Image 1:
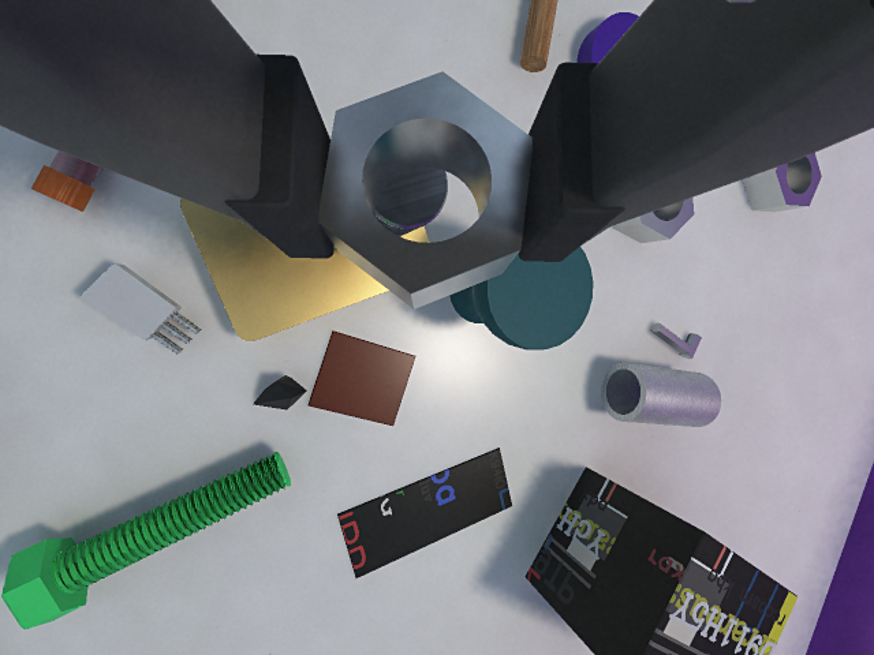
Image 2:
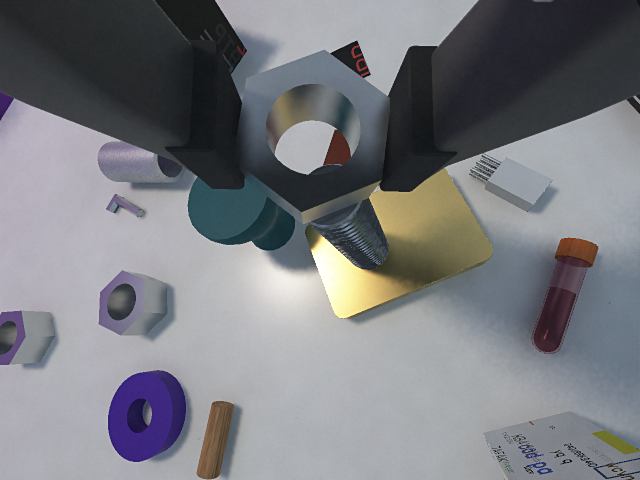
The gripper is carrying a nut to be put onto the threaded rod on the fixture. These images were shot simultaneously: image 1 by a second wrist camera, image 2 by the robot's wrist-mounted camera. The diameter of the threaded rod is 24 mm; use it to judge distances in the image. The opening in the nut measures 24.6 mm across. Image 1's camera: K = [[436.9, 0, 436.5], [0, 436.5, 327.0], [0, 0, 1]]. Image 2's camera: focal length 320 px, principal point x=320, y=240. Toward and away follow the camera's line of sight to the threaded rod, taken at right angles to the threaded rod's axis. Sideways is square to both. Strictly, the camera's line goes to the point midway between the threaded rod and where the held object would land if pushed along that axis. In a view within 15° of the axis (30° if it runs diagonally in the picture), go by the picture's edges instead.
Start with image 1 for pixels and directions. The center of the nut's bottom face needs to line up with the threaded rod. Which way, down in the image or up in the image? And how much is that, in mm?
up, 10.0 mm

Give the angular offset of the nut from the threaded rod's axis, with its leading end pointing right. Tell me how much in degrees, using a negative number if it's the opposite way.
19

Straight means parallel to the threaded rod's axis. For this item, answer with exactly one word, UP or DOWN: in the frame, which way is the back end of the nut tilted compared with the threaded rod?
UP

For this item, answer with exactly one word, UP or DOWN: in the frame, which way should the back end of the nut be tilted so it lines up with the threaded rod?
DOWN

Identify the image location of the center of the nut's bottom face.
x=426, y=217

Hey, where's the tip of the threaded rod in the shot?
x=406, y=181

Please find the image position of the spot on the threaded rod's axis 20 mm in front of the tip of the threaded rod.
x=433, y=157

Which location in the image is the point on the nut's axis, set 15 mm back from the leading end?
x=427, y=191

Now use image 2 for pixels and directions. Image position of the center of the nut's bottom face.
x=312, y=157

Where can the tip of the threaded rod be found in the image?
x=328, y=194

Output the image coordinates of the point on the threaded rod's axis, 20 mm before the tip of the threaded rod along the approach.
x=308, y=166

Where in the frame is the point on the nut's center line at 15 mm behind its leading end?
x=313, y=137

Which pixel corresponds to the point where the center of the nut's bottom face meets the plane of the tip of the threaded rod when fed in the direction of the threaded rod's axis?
x=320, y=168

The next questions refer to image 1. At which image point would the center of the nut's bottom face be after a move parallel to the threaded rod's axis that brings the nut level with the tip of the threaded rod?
x=416, y=222

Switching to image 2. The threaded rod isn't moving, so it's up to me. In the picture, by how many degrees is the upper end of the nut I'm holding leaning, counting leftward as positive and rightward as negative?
-11°

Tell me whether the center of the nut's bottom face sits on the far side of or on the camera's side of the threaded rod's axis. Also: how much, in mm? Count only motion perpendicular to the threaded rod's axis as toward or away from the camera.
far side, 10.0 mm

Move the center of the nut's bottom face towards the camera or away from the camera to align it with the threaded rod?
towards
